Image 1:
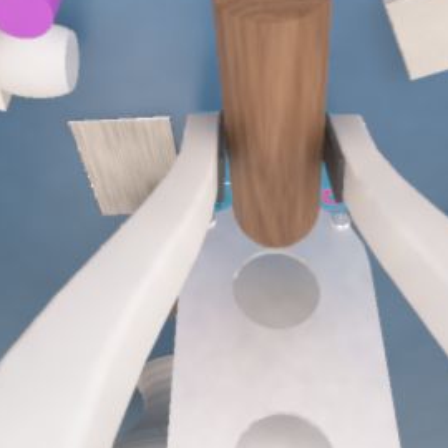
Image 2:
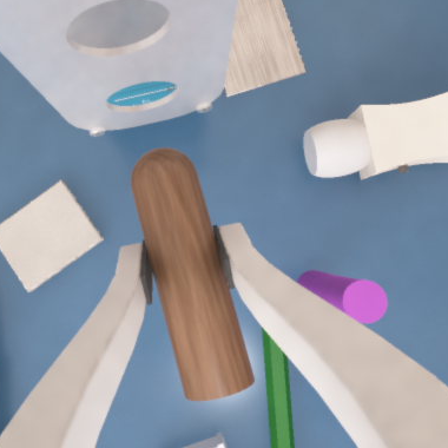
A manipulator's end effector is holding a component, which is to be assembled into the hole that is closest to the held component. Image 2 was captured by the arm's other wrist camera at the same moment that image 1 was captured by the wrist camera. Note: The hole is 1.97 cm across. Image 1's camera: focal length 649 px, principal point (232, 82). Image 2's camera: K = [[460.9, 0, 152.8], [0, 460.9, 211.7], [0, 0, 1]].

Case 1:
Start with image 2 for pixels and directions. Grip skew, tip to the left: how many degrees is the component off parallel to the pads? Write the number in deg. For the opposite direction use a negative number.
3
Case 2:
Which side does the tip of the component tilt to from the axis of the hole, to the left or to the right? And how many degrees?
3° left
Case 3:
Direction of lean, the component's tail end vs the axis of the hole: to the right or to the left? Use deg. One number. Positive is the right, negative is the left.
3
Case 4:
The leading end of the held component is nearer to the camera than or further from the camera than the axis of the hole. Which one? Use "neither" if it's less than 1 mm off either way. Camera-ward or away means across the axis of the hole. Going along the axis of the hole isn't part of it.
Further
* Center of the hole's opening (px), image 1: (276, 287)
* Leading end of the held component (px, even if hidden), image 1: (276, 227)
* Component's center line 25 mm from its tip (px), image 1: (275, 154)
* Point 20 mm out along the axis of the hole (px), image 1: (281, 237)
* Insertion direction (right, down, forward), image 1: [0.00, 0.73, 0.68]
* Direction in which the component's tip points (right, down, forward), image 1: [0.06, 0.72, 0.69]
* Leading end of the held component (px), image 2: (155, 150)
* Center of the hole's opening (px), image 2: (142, 97)
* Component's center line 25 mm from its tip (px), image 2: (179, 238)
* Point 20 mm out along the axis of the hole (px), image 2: (157, 171)
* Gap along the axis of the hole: 13 mm
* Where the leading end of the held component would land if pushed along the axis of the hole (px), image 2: (146, 106)
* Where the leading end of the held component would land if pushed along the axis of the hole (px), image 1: (274, 259)
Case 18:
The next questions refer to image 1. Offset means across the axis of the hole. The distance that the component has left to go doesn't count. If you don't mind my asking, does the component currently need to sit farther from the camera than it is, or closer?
closer
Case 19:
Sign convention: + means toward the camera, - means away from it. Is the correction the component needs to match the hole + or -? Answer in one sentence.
The correction is +.
